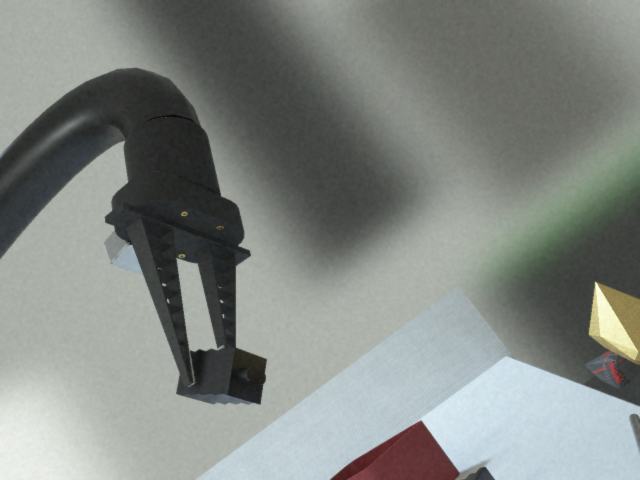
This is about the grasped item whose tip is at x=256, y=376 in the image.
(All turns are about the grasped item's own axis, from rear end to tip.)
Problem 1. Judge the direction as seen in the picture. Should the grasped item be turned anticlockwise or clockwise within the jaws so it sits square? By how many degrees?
4.9 degrees anticlockwise
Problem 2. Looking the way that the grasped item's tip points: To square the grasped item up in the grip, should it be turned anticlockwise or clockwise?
clockwise
